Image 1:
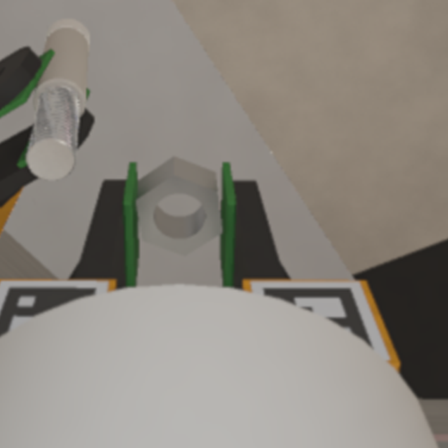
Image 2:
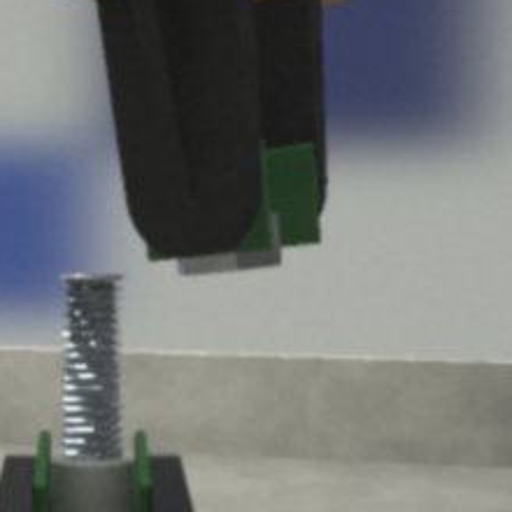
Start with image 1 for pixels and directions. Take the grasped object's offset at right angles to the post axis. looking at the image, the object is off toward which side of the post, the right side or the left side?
the right side
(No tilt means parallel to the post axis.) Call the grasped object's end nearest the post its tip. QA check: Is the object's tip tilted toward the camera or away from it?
The tip is tilted 3° away from the camera.
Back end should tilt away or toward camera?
away
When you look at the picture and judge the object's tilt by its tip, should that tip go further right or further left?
The tip should go further left.
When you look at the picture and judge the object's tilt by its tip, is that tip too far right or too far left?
The tip is too far right.
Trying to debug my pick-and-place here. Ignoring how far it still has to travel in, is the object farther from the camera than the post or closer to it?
Farther
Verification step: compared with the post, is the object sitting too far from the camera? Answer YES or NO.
YES
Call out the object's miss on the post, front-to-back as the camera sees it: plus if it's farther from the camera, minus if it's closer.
+8.8 mm
